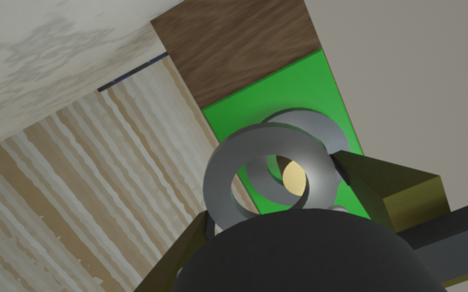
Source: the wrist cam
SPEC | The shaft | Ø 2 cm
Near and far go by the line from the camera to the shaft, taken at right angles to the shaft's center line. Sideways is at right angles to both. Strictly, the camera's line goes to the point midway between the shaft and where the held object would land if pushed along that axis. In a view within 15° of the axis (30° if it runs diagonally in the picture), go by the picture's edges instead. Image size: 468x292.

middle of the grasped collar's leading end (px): [268, 183]
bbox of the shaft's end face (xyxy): [282, 156, 326, 195]
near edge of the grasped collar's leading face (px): [246, 125]
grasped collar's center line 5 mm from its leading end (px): [269, 189]
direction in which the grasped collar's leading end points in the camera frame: [0.01, -0.36, 0.93]
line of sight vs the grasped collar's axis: 28.8°
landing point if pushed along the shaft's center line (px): [265, 171]
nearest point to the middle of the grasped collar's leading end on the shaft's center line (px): [310, 189]
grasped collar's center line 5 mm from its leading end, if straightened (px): [269, 189]
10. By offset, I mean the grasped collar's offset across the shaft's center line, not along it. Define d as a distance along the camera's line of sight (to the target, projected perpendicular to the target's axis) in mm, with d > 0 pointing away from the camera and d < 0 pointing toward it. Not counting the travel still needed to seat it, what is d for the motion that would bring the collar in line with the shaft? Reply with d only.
8.9
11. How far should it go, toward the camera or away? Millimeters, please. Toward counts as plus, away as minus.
-8.9 mm
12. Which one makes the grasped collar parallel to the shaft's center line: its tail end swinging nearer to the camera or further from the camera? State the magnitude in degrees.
0.0°
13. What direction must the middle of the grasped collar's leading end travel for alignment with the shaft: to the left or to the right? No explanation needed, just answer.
right
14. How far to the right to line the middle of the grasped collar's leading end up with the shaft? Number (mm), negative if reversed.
15.7
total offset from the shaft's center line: 18.1 mm
